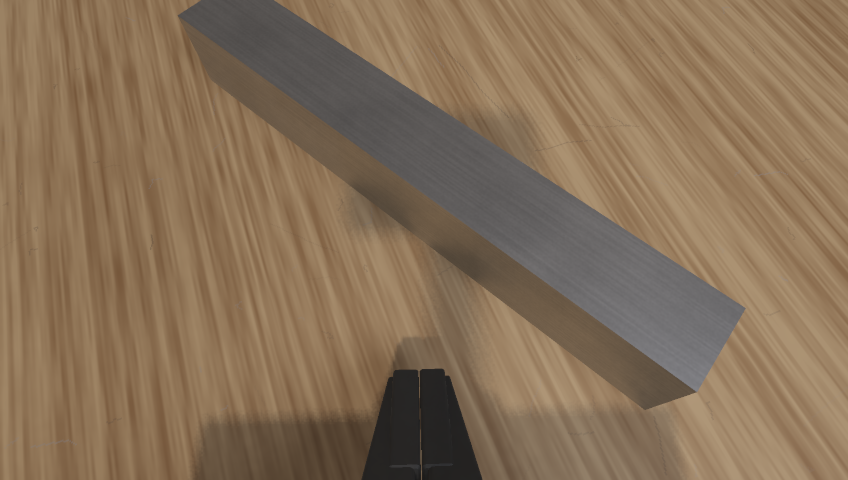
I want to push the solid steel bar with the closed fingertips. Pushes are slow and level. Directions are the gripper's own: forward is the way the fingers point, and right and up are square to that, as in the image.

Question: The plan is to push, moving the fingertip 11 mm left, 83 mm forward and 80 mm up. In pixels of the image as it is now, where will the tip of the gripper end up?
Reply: [380, 69]

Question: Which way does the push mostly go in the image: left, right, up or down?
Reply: up

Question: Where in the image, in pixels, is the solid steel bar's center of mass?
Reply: [417, 168]

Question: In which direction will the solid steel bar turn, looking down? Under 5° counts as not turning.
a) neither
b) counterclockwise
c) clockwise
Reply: c

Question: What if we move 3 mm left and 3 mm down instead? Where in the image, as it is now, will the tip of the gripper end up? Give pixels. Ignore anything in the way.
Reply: [410, 404]

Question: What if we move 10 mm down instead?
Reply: [420, 423]

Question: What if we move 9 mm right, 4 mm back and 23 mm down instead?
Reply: [453, 473]

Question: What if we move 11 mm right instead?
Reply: [459, 392]
